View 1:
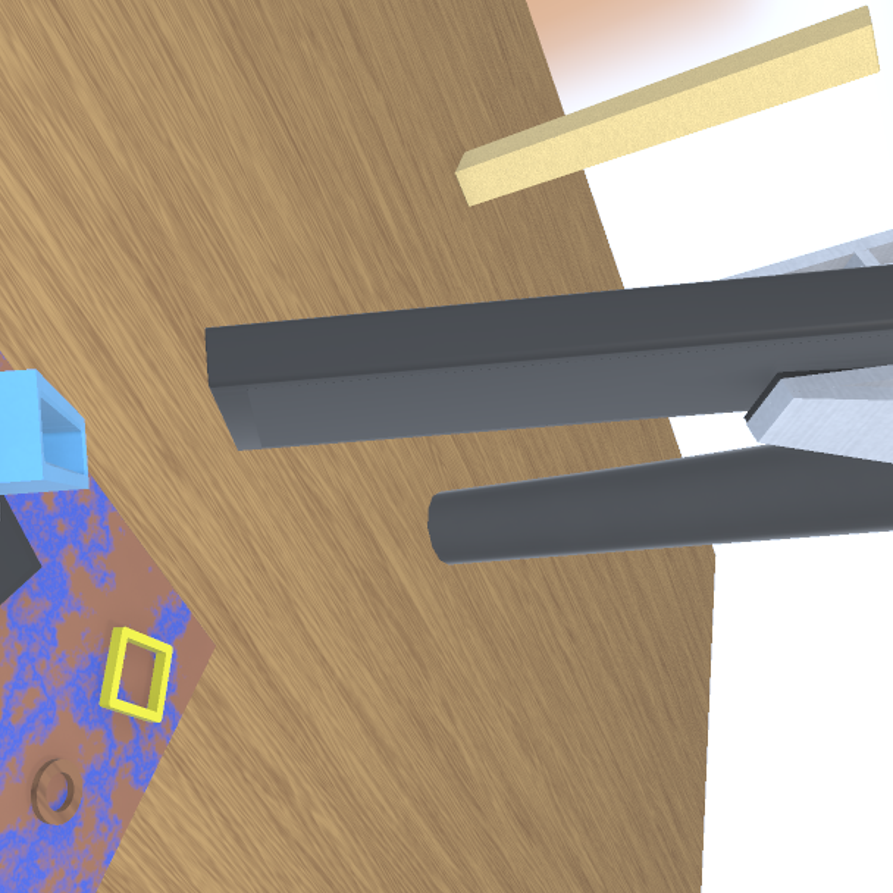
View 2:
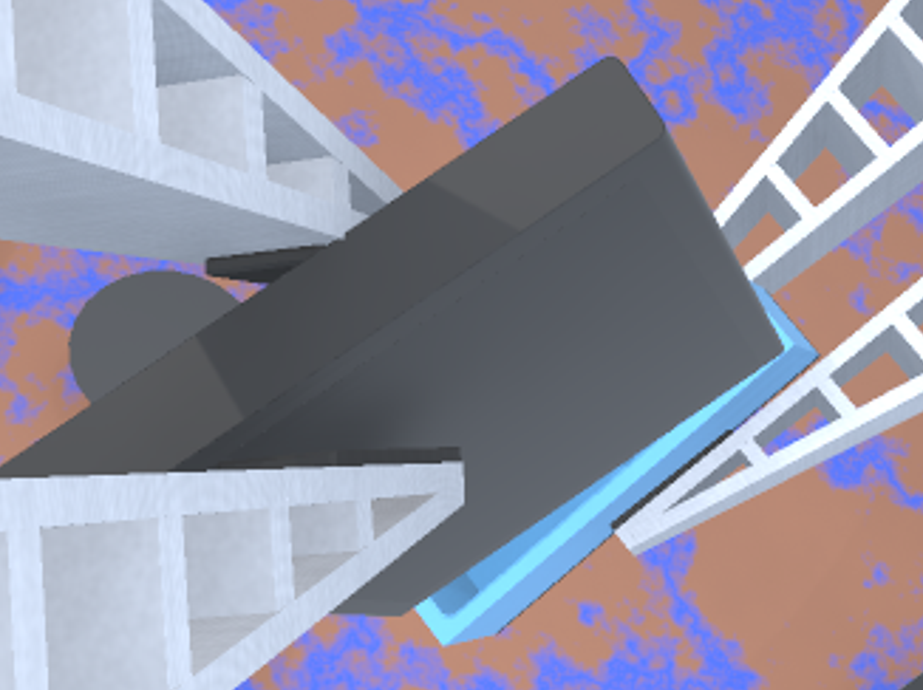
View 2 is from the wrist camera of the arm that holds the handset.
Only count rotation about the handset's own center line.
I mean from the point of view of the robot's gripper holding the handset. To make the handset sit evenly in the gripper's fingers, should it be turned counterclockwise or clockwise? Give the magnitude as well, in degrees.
30° clockwise

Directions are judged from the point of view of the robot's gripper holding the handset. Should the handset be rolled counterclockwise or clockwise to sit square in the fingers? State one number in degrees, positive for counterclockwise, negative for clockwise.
-30
